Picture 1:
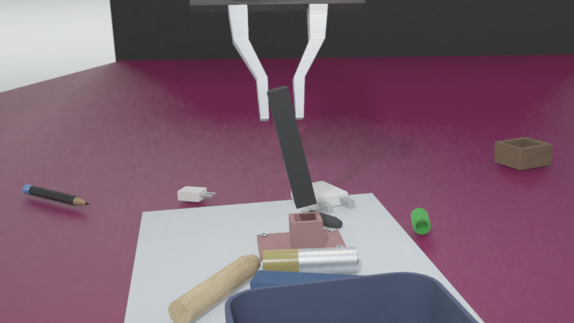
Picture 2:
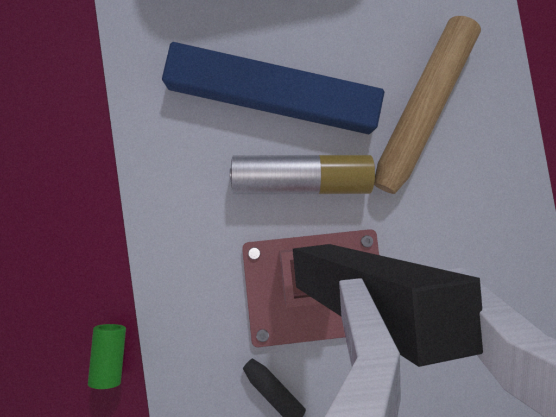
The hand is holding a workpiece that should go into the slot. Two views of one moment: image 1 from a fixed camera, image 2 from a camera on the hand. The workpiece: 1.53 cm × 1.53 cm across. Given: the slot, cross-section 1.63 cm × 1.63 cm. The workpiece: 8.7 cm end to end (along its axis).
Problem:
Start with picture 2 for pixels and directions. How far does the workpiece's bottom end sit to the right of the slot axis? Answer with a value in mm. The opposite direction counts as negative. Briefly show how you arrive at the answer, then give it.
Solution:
Leading end at (312, 265), slot at (311, 277)
Gap along the axis ≈ 12.1 mm
Pushed straight in, it lands at (309, 263)
Its miss has a component of 1.8 px to the left
Scale that way ≈ 2.35 px/mm
Offset = 1.8 / 2.35 = 0.8 mm
Answer: -0.8

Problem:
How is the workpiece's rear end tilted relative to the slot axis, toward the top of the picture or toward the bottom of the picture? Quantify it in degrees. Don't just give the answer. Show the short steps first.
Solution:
Leading end at (312, 265)
50 mm back along its center line: (367, 288)
If it were straight, that would be at (333, 279)
The difference has a component of 9.6 px toward the bottom of the picture
At about 3.6 px/mm, that's 9.6 / 3.6 = 2.7 mm
Its rear end leans asin(2.7 / 50) = 3° that way, so its leading end points toward the top of the picture
Answer: down, 3°

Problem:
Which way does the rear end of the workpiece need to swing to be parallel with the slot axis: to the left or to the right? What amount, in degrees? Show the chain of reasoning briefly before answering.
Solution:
Leading end at (312, 265)
50 mm back along its center line: (367, 288)
If it were straight, that would be at (333, 279)
The difference has a component of 35.6 px to the right
At about 3.55 px/mm, that's 35.6 / 3.55 = 10.0 mm
Its rear end leans asin(10.0 / 50) = 12° that way, so its leading end points to the left
Answer: left, 12°

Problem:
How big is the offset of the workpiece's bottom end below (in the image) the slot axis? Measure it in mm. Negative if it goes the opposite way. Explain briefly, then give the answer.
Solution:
Leading end at (312, 265), slot at (311, 277)
Gap along the axis ≈ 12.1 mm
Pushed straight in, it lands at (309, 263)
Its miss has a component of 14.2 px toward the top of the picture
Scale that way ≈ 2.37 px/mm
Offset = 14.2 / 2.37 = 6.0 mm
Answer: -6.0
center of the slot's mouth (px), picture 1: (305, 217)
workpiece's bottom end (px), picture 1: (305, 204)
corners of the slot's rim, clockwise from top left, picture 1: (293, 214), (314, 213), (317, 220), (295, 221)
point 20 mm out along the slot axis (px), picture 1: (304, 191)
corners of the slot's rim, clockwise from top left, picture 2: (289, 260), (328, 255), (332, 294), (293, 298)
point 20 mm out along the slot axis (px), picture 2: (316, 282)
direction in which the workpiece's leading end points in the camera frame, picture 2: [-0.23, 0.00, 0.97]
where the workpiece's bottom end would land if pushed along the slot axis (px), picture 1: (306, 219)

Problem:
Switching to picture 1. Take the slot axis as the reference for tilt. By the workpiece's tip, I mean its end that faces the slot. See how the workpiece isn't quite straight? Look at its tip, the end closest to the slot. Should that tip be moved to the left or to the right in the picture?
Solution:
Left
